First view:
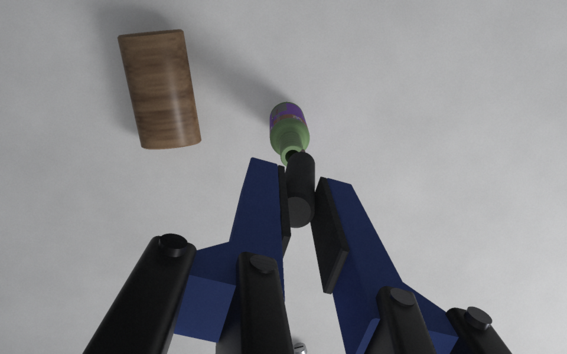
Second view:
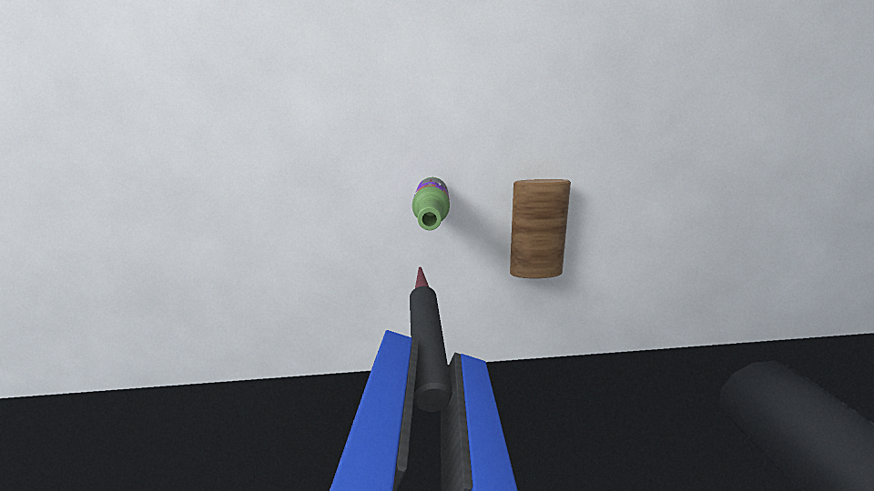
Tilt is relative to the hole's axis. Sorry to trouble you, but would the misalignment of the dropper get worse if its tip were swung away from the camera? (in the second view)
No
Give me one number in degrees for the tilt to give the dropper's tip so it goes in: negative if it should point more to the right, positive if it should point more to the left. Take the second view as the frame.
-6°
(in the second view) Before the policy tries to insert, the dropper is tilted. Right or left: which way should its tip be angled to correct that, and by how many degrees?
Right, 6 degrees
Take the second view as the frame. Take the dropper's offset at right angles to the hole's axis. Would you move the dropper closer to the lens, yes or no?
Yes
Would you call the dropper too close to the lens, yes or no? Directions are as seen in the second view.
No
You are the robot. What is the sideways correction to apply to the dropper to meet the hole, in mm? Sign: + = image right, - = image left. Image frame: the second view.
+1.6 mm
